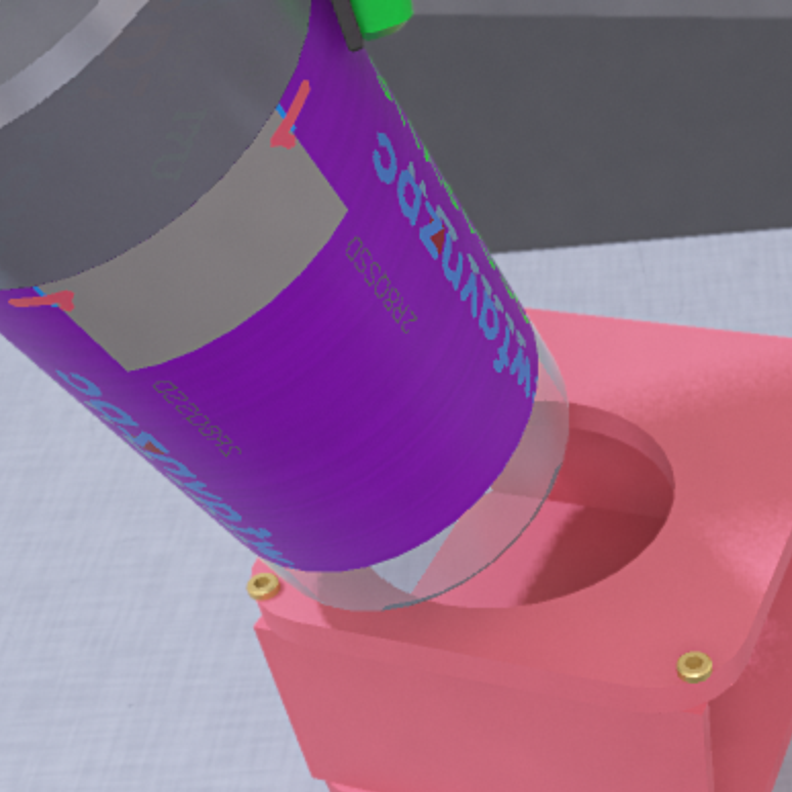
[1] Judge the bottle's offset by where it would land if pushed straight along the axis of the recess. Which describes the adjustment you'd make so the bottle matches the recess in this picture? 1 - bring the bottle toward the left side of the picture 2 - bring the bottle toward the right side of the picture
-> 2

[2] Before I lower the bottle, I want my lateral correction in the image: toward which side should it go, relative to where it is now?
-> The right.

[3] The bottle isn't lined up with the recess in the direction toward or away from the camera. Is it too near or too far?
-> Too near

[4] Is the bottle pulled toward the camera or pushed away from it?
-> pulled

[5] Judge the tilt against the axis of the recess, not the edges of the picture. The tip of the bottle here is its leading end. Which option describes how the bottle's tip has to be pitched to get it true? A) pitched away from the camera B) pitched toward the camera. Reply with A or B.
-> B

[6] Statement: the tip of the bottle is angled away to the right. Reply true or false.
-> true

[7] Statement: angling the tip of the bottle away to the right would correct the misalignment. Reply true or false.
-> false

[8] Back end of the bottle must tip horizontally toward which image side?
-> Right
